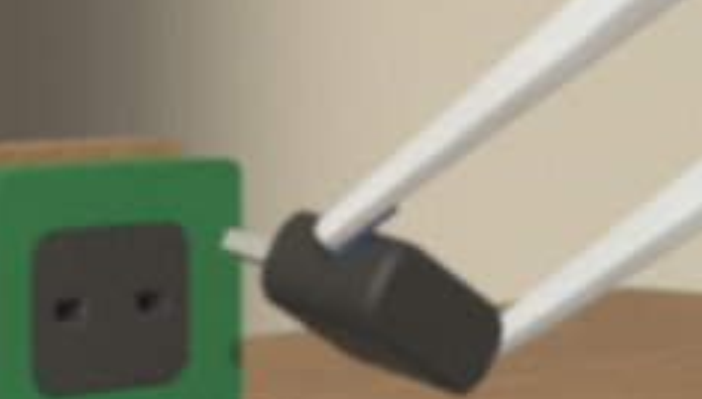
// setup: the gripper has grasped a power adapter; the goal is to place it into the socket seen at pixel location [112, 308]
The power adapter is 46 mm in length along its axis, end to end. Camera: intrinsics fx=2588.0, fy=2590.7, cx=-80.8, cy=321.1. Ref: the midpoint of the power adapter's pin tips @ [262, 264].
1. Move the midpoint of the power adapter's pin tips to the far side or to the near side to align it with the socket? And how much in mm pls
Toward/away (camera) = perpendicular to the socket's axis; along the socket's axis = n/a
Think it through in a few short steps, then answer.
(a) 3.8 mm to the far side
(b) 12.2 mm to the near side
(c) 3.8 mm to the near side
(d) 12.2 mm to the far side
Tip at [262, 264], socket at [112, 308]
Gap along the axis ≈ 30.6 mm
Pushed straight in, it lands at [162, 254]
Its miss has a component of 44.3 px to the far side
Scale that way ≈ 3.63 px/mm
Offset = 44.3 / 3.63 = 12.2 mm
Answer: b
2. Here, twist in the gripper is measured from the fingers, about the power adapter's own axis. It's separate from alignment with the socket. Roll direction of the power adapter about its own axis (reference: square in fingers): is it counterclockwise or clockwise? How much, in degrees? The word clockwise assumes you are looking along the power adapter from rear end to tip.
counterclockwise, 9 deg
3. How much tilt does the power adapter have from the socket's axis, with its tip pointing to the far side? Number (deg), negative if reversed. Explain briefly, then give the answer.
Tip at [262, 264]
30 mm back along its center line: [376, 301]
If it were straight, that would be at [370, 274]
The difference has a component of 11.1 px to the far side
At about 3.68 px/mm, that's 11.1 / 3.68 = 3.0 mm
Its rear end leans asin(3.0 / 30) = 6° that way, so its tip points to the near side
Answer: -6
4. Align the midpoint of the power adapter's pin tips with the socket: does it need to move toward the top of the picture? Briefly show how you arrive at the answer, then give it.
Tip at [262, 264], socket at [112, 308]
Gap along the axis ≈ 30.6 mm
Pushed straight in, it lands at [162, 254]
Its miss has a component of 59.6 px toward the top of the picture
Scale that way ≈ 4.78 px/mm
Offset = 59.6 / 4.78 = 12.5 mm
Answer: no
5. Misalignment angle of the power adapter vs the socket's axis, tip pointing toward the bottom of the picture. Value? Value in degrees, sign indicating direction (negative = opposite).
-10
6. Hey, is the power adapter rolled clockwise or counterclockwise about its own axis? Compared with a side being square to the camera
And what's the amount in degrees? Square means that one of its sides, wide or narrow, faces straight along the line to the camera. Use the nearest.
clockwise, 11 deg
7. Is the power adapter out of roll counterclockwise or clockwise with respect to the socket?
clockwise
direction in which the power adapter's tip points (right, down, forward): [-0.63, -0.26, 0.73]
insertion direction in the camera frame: [-0.58, -0.09, 0.81]
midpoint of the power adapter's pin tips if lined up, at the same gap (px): [210, 321]
